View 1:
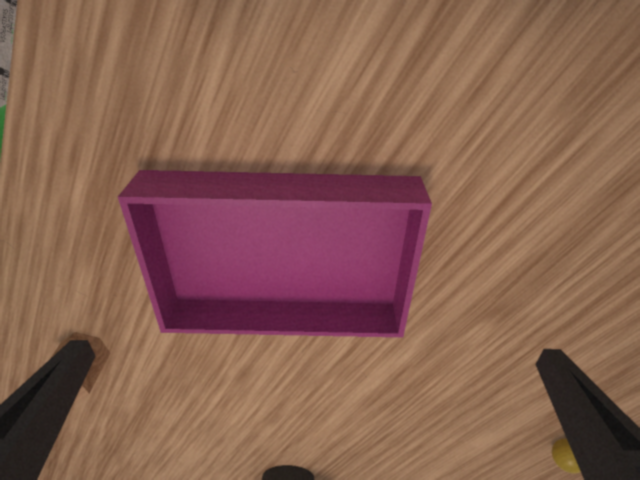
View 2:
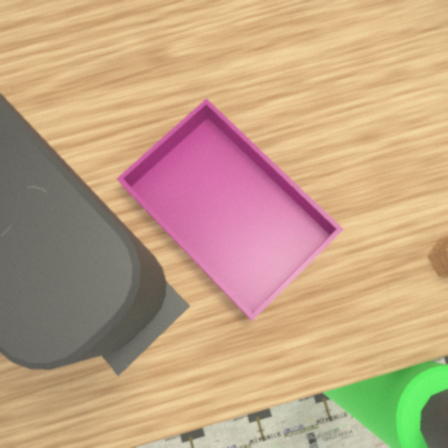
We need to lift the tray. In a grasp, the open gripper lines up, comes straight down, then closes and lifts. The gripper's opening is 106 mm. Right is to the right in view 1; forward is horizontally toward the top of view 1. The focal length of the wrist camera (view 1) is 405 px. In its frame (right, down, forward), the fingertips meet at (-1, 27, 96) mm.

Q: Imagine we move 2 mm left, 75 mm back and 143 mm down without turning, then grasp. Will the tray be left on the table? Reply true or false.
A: true

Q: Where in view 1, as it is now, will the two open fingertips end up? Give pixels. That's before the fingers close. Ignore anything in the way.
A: (233, 242) and (400, 245)

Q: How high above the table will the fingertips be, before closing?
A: 12 mm

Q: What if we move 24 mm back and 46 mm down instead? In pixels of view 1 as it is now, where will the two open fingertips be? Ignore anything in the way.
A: (172, 288) and (464, 293)
